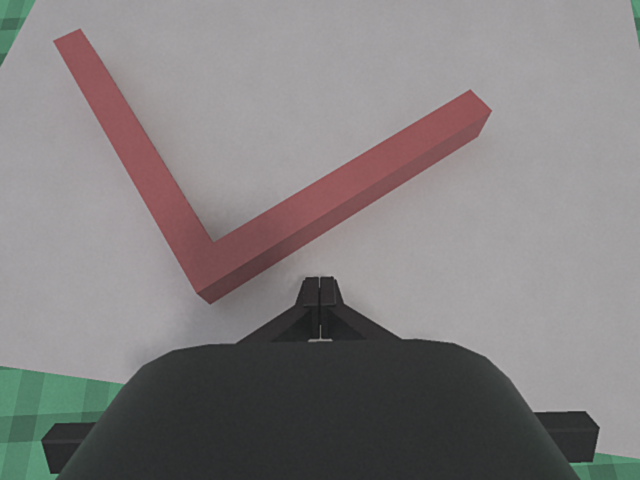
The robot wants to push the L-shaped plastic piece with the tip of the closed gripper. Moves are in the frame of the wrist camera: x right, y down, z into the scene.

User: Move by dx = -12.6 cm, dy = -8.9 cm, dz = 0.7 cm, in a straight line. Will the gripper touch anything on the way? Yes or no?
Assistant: Yes
